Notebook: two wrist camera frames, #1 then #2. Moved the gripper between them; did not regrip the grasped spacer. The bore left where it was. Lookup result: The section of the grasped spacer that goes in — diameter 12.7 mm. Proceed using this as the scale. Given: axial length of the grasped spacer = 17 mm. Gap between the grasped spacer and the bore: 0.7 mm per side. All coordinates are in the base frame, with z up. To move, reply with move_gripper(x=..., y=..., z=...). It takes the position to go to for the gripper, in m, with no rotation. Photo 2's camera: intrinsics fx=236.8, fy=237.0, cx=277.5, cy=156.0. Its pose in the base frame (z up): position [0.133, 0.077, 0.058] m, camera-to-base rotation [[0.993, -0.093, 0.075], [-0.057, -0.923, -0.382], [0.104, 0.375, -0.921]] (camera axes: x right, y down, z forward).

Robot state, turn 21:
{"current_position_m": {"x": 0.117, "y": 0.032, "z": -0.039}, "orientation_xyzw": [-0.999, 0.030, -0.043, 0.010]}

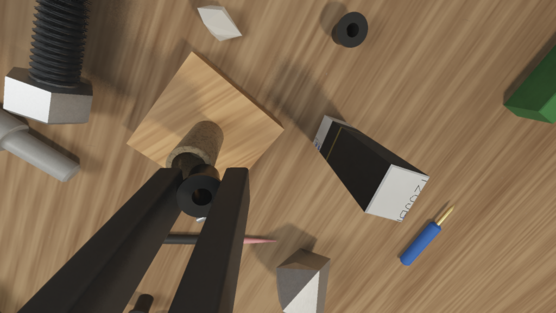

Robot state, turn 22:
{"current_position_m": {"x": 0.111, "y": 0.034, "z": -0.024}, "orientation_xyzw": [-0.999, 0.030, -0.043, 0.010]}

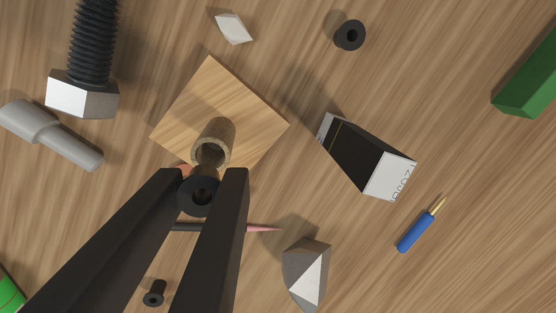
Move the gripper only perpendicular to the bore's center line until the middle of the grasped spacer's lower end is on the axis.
move_gripper(x=0.111, y=0.037, z=-0.024)
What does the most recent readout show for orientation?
[-0.999, 0.030, -0.043, 0.010]
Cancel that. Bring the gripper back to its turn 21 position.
move_gripper(x=0.117, y=0.032, z=-0.039)
